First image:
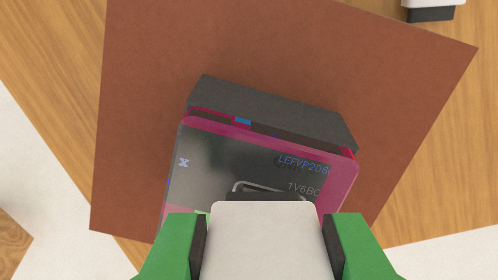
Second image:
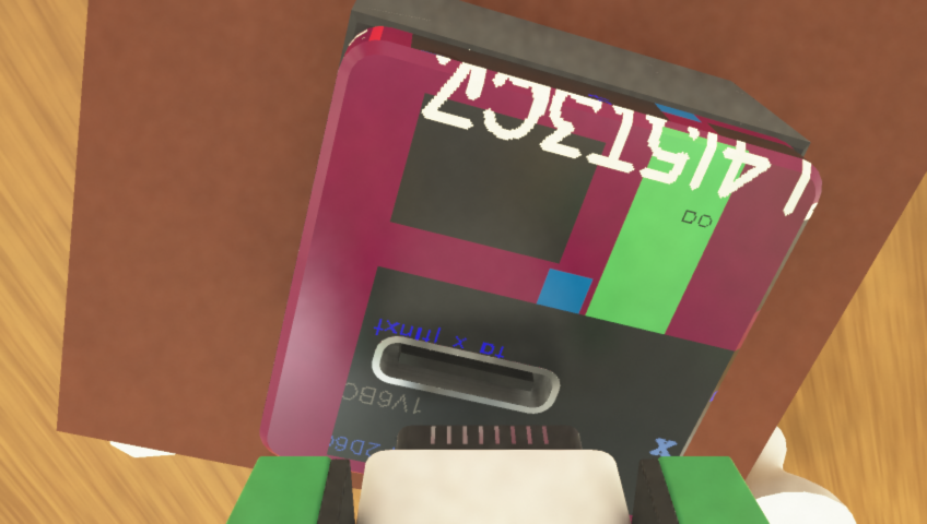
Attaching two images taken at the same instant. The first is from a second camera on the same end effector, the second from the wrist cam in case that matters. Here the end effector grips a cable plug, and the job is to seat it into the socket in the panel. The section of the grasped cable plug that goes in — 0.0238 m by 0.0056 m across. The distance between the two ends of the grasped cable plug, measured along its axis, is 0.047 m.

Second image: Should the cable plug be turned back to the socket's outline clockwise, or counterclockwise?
clockwise
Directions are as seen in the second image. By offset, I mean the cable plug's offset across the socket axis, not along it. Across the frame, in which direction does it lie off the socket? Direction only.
right
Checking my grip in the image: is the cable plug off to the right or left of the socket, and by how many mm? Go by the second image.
Right, 2 mm
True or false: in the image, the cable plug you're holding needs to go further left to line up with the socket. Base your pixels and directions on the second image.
True
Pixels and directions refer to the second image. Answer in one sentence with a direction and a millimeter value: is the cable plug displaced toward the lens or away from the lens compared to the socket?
It is displaced 5 mm away from the lens.
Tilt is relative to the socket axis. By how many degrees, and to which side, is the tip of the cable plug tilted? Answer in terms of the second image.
2° to the right
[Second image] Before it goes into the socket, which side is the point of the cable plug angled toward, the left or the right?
It's angled toward the right.
